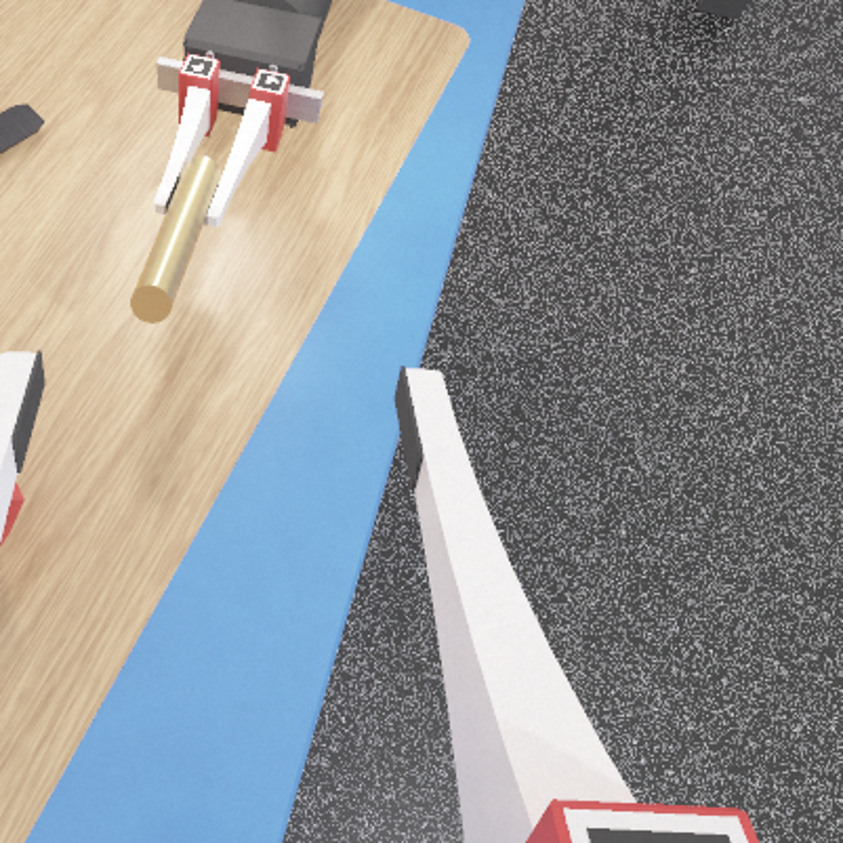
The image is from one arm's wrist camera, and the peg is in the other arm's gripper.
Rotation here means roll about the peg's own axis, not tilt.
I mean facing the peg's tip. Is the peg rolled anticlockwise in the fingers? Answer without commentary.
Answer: No
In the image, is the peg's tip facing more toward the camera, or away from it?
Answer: Toward
